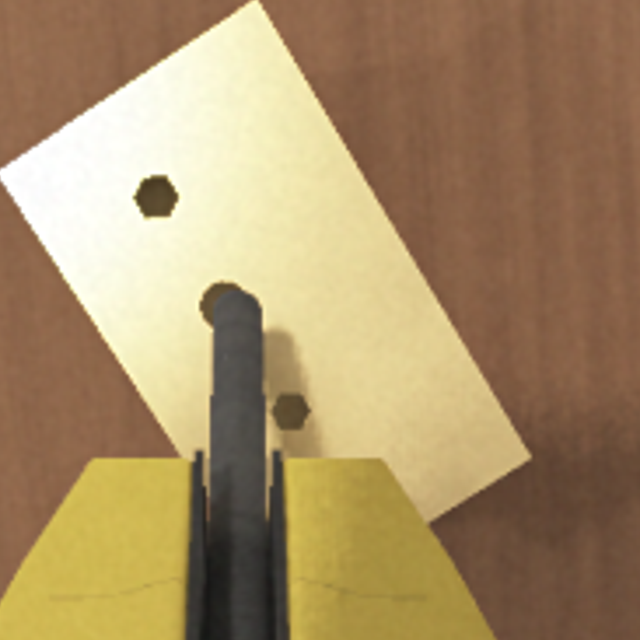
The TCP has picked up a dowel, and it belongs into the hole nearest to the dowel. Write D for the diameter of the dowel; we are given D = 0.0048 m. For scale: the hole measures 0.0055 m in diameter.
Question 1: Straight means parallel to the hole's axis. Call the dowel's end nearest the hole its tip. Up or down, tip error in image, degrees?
Up 28°
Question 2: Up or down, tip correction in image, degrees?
Down 28°
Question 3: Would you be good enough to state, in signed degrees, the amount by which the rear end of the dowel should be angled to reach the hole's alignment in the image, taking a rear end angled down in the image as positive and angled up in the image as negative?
-28°
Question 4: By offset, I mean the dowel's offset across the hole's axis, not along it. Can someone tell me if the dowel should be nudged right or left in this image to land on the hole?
It should be nudged left.
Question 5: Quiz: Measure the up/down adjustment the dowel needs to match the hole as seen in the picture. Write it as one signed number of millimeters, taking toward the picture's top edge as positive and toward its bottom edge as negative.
+0.8 mm
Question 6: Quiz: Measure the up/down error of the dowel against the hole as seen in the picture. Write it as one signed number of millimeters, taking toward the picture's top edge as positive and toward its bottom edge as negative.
-0.8 mm
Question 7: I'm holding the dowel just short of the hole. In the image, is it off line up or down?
down
